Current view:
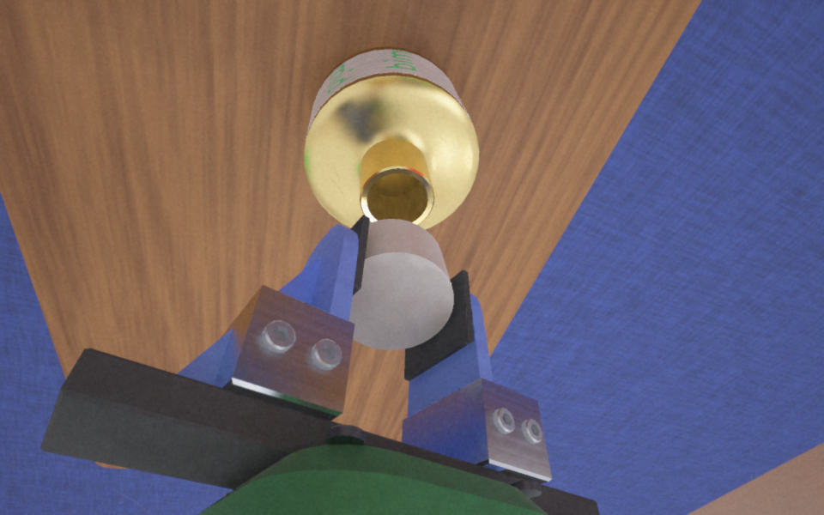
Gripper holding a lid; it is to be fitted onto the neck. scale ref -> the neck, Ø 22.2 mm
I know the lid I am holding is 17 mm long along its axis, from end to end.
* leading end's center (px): [390, 266]
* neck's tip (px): [397, 201]
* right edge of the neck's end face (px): [433, 197]
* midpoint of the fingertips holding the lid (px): [390, 270]
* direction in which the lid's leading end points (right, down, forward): [-0.10, -0.52, 0.85]
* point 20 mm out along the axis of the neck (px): [402, 241]
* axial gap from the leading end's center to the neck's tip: 24.2 mm
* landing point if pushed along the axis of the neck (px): [386, 214]
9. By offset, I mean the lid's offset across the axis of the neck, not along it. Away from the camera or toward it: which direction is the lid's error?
Away from the camera.
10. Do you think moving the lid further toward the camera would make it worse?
No
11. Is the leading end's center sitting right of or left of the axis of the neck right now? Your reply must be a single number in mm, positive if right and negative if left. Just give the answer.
-3.8
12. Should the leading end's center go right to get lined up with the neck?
yes
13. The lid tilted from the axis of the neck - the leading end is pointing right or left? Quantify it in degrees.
1 degree left
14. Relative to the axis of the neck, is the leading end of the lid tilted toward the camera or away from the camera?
away
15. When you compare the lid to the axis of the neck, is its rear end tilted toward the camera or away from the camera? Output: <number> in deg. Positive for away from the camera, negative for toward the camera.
-9
